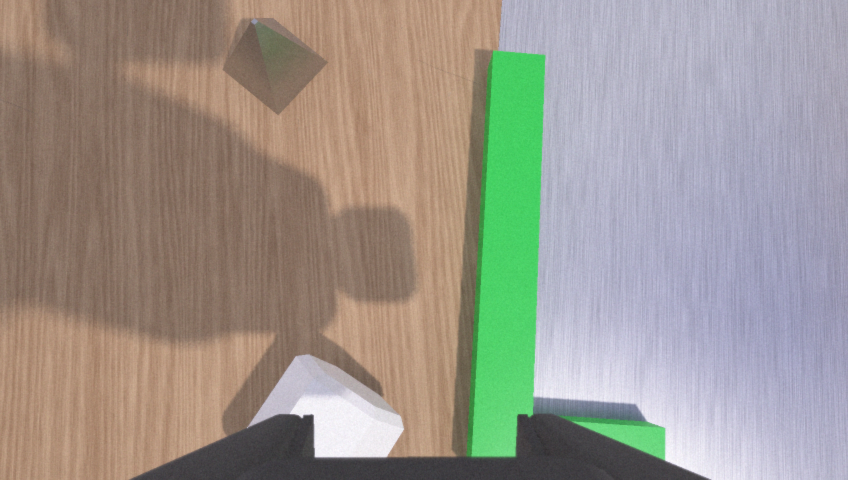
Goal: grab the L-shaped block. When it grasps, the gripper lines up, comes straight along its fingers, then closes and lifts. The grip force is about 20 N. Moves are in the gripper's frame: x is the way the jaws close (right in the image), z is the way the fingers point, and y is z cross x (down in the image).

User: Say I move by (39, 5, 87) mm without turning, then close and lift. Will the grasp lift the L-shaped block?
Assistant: Yes.
